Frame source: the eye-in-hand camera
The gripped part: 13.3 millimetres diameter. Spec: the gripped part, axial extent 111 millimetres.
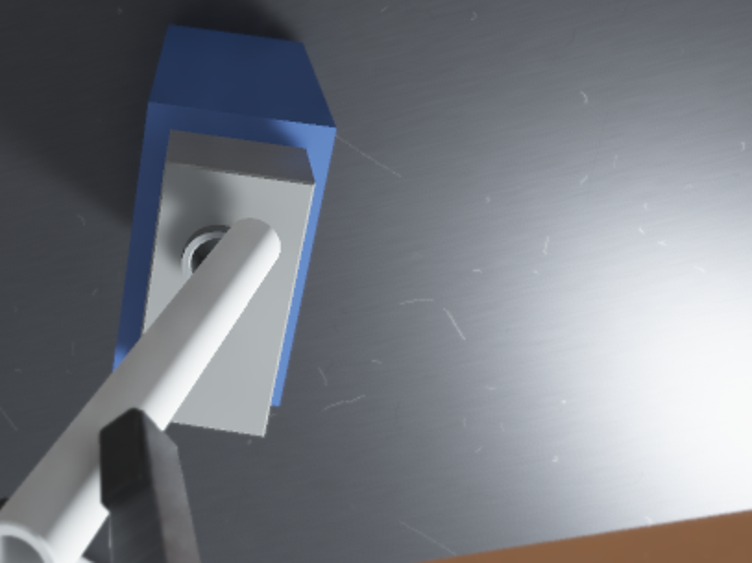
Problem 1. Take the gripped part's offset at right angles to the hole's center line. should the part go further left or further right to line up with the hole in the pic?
further left

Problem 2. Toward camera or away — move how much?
7 mm away from the camera.

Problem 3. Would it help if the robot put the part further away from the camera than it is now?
Yes

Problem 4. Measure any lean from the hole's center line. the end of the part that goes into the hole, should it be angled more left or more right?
left
